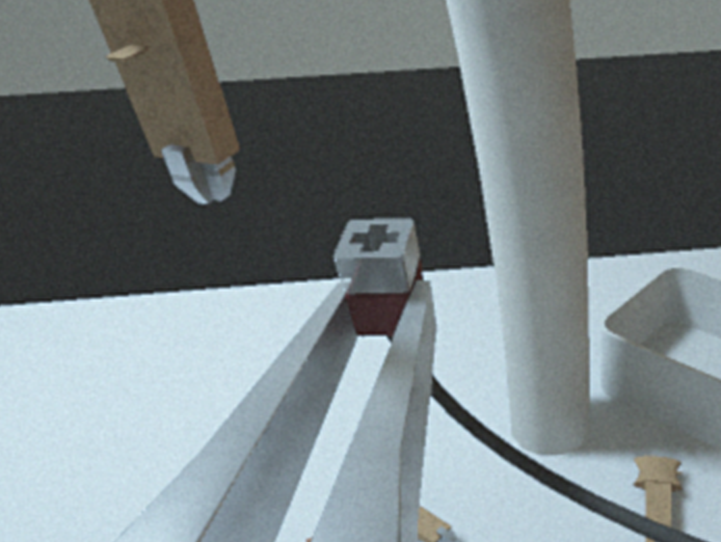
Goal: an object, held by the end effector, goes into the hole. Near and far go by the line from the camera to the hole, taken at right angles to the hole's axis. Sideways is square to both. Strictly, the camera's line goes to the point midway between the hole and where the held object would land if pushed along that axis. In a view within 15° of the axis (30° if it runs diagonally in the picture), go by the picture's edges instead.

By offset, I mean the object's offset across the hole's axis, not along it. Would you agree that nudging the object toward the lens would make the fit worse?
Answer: Yes
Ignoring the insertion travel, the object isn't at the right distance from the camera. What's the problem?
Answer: It's too close to the camera.
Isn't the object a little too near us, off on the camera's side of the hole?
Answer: Yes
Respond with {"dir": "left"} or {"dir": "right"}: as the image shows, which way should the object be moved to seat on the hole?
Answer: {"dir": "right"}
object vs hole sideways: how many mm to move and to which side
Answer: 29 mm, right
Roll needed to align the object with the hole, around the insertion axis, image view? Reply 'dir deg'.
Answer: ccw 16
